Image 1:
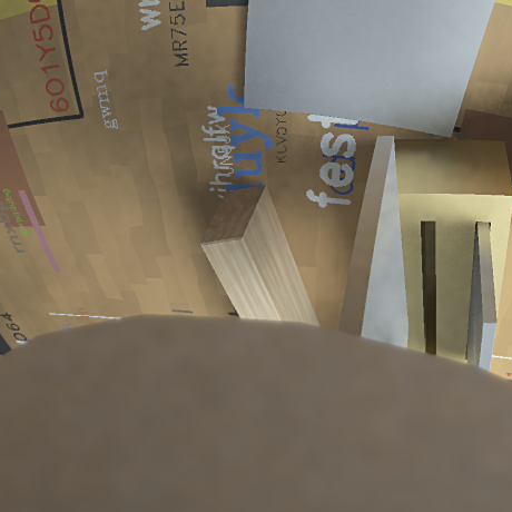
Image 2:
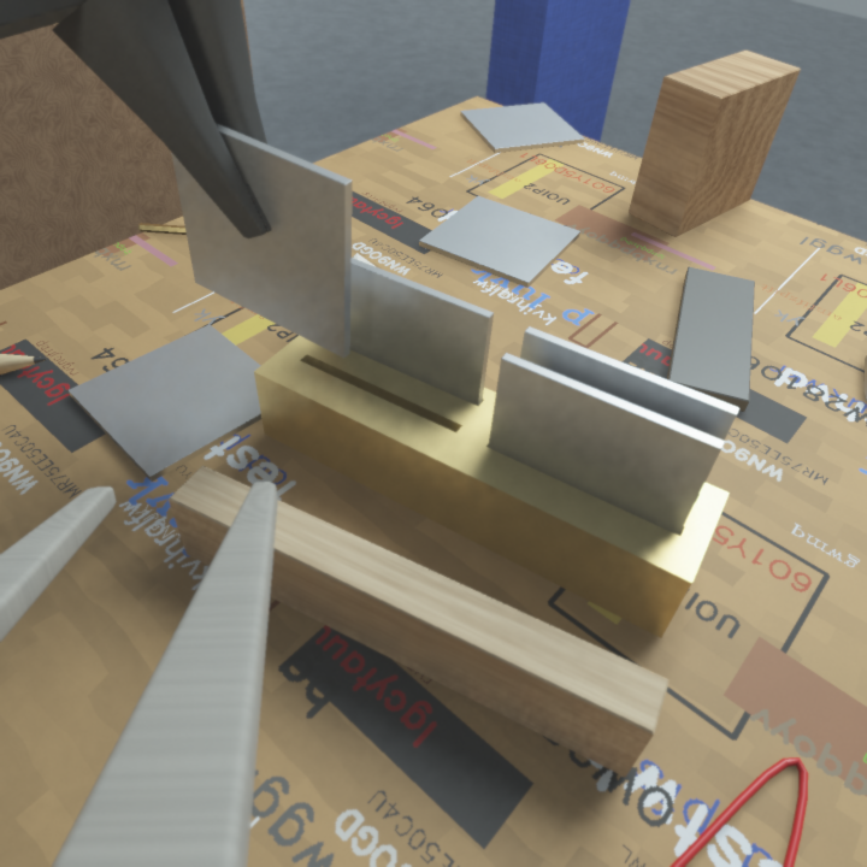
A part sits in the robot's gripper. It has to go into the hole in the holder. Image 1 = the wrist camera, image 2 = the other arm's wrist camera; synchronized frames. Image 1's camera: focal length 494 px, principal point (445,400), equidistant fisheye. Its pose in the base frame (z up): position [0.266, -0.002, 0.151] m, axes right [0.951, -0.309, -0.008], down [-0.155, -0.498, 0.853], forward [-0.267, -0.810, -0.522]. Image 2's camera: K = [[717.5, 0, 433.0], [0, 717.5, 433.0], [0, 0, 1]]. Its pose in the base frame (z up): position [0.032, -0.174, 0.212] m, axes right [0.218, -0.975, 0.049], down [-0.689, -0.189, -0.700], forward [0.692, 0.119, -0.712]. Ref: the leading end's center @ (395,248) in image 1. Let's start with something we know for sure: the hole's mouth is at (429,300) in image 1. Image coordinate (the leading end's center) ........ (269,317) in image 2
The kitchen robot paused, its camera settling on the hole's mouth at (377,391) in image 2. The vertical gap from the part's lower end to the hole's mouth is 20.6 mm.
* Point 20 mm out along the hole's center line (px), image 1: (427,345)
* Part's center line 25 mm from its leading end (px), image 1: (386,325)
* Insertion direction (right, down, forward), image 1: [0.01, -0.85, 0.52]
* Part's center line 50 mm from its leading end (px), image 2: (258,189)
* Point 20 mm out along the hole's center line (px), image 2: (377,349)
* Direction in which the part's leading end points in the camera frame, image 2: [-0.10, 0.67, 0.74]
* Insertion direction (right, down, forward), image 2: [-0.05, 0.70, 0.71]
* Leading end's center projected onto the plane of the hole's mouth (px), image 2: (276,361)
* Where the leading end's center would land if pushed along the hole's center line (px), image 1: (401,202)
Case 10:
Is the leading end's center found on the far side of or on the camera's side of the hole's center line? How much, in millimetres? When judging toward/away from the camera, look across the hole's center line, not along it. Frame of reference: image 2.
Far side, 21 mm
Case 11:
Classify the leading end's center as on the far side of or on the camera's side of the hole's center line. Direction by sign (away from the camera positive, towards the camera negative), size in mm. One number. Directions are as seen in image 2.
21
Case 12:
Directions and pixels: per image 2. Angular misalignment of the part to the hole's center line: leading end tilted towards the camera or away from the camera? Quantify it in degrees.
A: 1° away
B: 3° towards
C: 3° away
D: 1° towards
C
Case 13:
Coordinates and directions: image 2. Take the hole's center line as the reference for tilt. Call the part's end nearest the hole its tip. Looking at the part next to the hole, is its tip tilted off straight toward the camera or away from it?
Its tip is tilted off away from the camera.
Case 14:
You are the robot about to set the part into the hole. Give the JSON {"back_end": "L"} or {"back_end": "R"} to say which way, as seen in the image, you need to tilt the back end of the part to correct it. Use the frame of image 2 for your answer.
{"back_end": "L"}
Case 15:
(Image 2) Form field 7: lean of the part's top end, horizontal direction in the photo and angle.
Right, 2°
